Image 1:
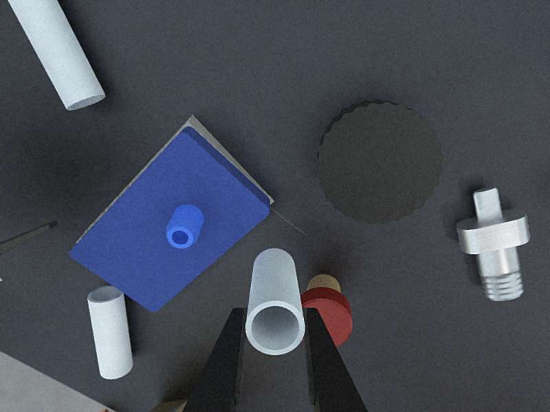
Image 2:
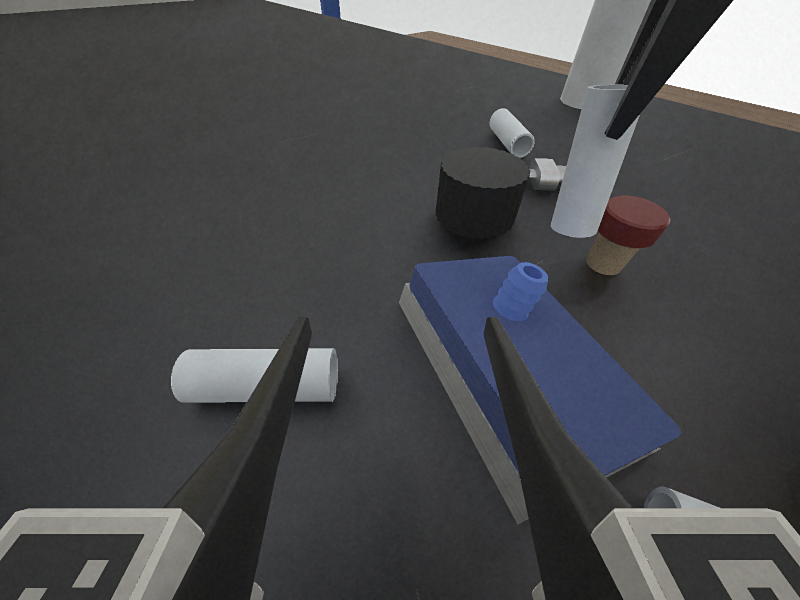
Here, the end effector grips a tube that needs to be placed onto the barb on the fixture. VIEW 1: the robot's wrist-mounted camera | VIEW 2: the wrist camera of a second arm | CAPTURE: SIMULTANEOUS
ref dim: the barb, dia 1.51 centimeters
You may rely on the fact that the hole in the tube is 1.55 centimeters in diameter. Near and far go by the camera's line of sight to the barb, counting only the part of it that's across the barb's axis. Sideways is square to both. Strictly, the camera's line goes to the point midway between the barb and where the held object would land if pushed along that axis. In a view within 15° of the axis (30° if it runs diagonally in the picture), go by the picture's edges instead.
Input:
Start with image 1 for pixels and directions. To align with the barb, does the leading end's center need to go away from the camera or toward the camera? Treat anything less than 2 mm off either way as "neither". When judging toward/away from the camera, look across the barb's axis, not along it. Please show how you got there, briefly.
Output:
Image 1: leading end at (274, 267), barb at (180, 237)
Image 2: leading end at (573, 228), barb at (532, 272)
Let g be the gap along the axis, d the offset away from image 1's camera, and s the offset to the right in image 1
s ≈ 44.5 mm
In image 1 it looks -2.8 mm out along the axis: 0.57 g + 0.8 d - 0.19 s = -2.8
In image 2 it looks 24.8 mm out along the axis: 0.88 g - 0.01 d + 0.48 s = 24.8
Solving: g = 4.0 mm, d = 4.2 mm
Final answer: Toward

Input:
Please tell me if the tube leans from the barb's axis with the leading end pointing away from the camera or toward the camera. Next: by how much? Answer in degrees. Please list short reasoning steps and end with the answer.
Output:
Leading end at (274, 267)
50 mm back along its center line: (275, 323)
If it were straight, that would be at (273, 356)
The difference has a component of 28.7 px toward the camera
At about 2.24 px/mm, that's 28.7 / 2.24 = 12.8 mm
Its rear end leans asin(12.8 / 50) = 15° that way, so its leading end points away from the camera
Final answer: Away, 15°

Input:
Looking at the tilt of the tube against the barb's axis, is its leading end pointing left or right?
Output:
Right

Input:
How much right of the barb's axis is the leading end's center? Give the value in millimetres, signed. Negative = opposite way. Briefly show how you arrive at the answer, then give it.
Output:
Leading end at (274, 267), barb at (180, 237)
Gap along the axis ≈ 3.8 mm
Pushed straight on, it lands at (274, 262)
Its miss has a component of 97.2 px right
Scale that way ≈ 2.19 px/mm
Offset = 97.2 / 2.19 = 44.4 mm
Final answer: 44.4

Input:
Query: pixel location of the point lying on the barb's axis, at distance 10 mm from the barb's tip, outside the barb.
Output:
(174, 250)

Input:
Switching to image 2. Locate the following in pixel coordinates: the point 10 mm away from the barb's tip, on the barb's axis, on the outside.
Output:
(546, 250)

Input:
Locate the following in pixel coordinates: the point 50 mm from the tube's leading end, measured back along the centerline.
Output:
(614, 97)

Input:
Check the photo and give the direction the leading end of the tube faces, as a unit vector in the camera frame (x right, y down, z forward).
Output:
[0.04, 0.79, 0.61]

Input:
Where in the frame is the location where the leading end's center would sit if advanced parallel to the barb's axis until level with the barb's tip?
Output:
(568, 235)

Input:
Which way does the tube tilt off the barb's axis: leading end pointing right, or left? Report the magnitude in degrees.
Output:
Right, 15°

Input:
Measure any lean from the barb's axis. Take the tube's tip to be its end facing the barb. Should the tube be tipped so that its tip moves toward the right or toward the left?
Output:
Its tip should move toward the left.

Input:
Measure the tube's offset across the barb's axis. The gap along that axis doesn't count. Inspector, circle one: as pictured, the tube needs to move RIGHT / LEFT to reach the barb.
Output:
Left
